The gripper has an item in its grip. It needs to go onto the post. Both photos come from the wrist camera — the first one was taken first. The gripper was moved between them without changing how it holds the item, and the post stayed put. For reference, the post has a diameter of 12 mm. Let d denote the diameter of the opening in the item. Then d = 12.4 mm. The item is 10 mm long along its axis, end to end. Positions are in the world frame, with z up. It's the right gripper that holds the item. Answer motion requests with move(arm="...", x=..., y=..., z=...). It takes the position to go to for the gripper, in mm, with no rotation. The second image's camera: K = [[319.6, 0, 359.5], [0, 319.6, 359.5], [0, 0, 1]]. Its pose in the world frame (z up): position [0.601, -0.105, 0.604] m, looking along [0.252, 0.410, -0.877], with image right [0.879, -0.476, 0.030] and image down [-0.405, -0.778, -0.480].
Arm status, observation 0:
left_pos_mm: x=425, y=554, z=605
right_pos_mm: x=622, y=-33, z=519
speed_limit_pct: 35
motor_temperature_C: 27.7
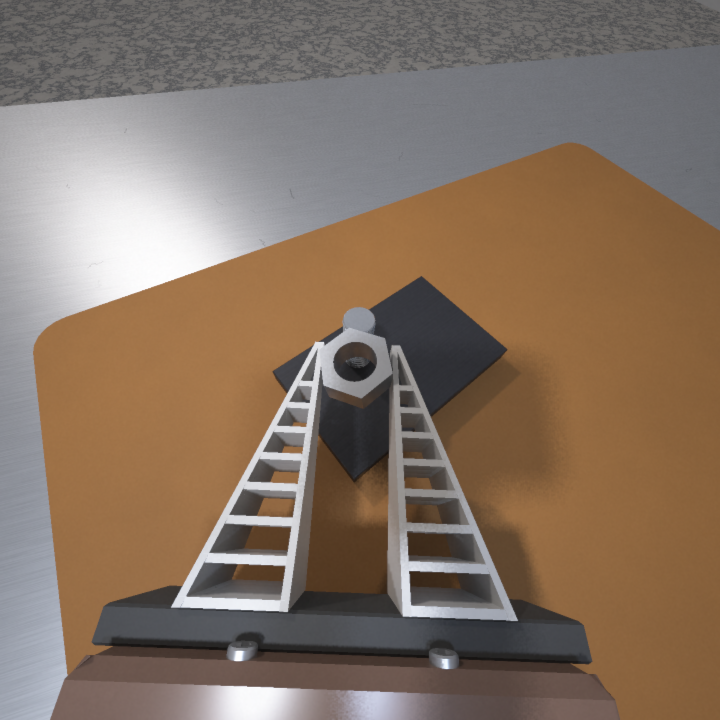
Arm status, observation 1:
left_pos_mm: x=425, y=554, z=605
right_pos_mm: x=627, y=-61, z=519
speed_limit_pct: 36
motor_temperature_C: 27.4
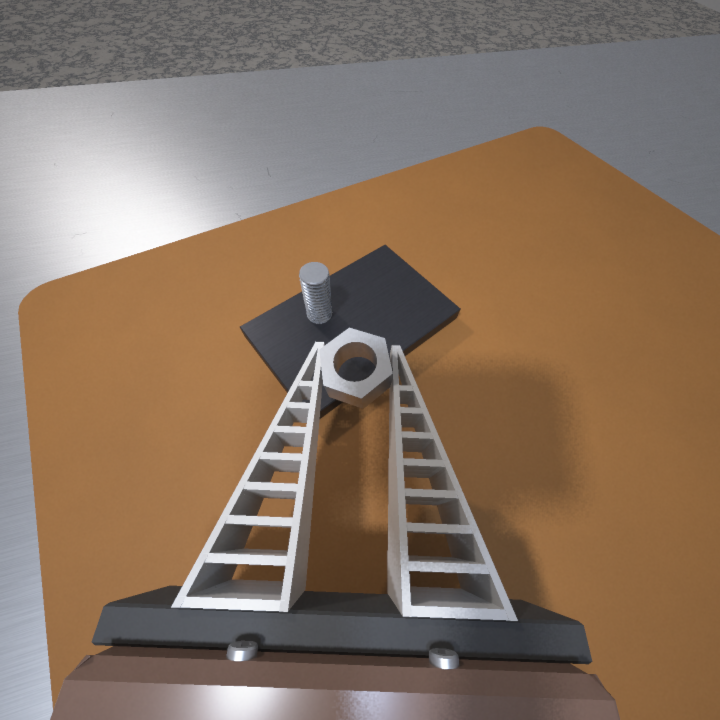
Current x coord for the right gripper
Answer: 627 mm

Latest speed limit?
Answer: 36%
